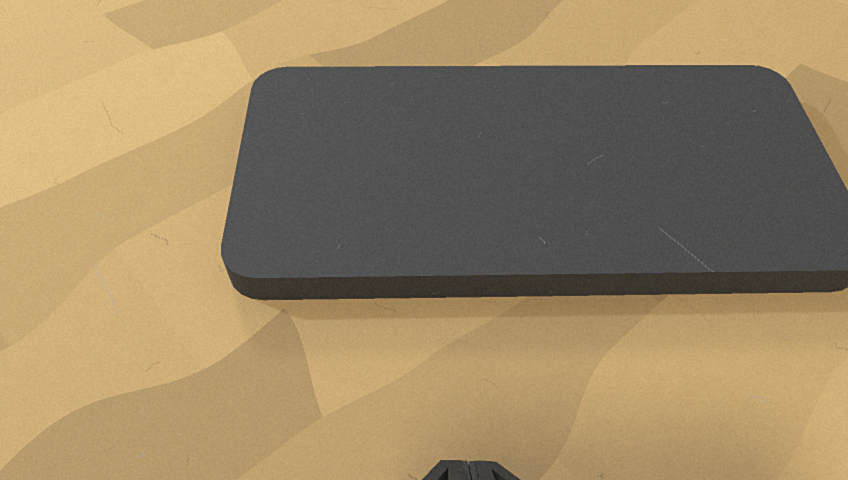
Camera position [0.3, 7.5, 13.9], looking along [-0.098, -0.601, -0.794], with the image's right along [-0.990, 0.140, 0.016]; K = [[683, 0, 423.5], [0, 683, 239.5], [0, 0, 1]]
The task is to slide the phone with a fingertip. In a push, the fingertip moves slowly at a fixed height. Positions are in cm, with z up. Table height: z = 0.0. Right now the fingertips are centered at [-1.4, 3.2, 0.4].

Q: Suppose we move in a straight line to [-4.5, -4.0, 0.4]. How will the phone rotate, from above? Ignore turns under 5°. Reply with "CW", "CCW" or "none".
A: none
